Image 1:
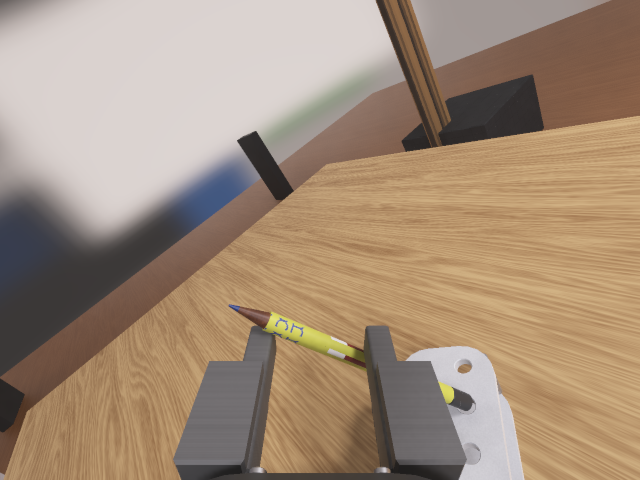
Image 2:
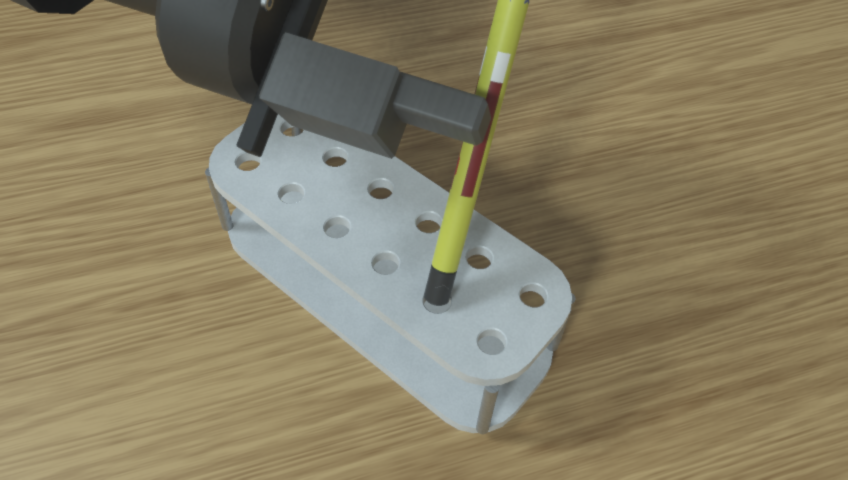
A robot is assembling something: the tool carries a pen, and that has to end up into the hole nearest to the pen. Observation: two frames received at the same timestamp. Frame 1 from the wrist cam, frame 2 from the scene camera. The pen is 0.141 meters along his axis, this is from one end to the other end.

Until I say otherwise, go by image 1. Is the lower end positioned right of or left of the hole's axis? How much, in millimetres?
Right, 1 mm
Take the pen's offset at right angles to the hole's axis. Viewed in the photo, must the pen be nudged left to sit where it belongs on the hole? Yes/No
Yes
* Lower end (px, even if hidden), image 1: (467, 402)
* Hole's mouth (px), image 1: (465, 405)
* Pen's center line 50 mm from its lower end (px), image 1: (394, 372)
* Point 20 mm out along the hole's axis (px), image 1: (454, 384)
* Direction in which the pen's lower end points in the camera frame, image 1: [0.87, 0.43, 0.25]
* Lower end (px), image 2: (435, 300)
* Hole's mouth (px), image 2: (437, 300)
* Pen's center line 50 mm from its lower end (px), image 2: (469, 170)
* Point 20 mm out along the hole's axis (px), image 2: (439, 270)
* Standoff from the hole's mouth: 2 mm
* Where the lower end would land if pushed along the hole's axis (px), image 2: (435, 303)
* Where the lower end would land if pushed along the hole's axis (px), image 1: (468, 404)
